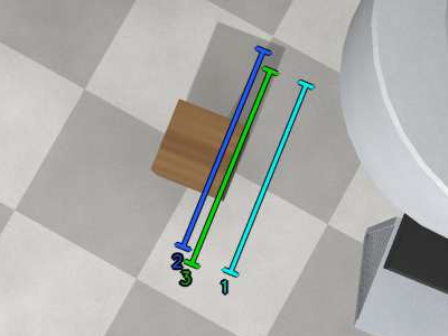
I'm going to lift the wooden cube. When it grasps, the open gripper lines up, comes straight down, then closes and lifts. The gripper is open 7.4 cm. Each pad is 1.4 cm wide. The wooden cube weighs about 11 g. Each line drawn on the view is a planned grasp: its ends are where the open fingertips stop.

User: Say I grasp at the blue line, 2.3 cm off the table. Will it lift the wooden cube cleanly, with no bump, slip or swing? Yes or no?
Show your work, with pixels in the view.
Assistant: Open fingertips: (183, 247) and (263, 50)
Way in: clear.
The fingers overlap it by 0.3 cm from their tips.
Width at the pads: 2.6 cm
Once gripped, the pads press on it head-on.
Weight: about 11 g
Center of mass: (202, 152), 0.8 cm horizontally from the middle of where it's gripped
The pads can hold that.
Answer: Yes
